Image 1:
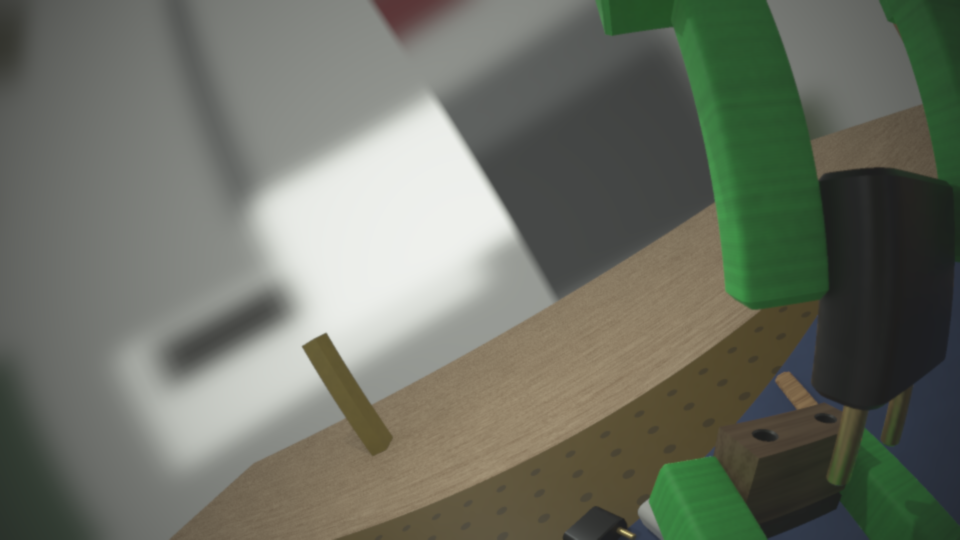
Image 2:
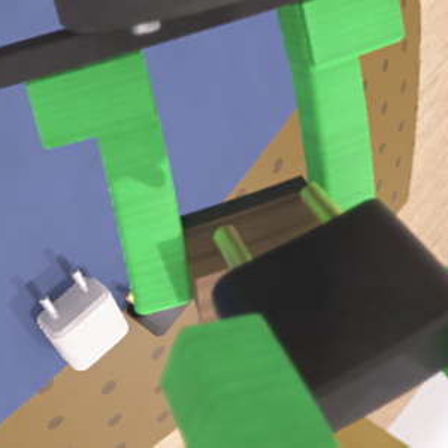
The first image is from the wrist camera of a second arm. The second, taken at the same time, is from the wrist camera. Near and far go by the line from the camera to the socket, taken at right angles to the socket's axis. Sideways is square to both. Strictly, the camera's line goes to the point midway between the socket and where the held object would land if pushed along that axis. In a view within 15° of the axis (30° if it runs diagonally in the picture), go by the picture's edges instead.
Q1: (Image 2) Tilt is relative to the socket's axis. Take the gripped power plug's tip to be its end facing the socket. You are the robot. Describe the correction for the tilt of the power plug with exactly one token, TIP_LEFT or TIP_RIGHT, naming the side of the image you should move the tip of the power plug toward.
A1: TIP_RIGHT
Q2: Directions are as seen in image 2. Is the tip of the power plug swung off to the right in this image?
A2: No.
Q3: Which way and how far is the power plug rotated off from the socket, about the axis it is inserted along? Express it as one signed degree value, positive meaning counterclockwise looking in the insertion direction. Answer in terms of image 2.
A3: +6.1°
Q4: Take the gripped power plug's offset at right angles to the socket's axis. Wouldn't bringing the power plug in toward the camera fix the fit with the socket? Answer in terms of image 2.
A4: No
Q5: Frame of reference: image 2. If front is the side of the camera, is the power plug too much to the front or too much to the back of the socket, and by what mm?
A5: Too much to the front, 18.7 mm.
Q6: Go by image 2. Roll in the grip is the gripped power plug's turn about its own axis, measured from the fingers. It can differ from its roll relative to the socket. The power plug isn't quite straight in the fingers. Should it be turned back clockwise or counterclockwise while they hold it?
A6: It should be turned back clockwise, 26.5 degrees.
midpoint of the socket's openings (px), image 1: (797, 426)
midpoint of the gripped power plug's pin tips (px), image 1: (866, 460)
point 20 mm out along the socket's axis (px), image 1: (814, 331)
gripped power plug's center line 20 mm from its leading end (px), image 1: (890, 349)
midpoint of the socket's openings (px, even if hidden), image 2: (271, 279)
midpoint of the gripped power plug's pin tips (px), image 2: (267, 212)
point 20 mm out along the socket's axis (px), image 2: (303, 345)
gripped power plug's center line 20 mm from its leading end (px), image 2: (311, 275)
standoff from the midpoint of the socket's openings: 1.1 mm
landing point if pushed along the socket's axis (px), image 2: (265, 209)
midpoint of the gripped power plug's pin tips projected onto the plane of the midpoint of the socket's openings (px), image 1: (864, 465)
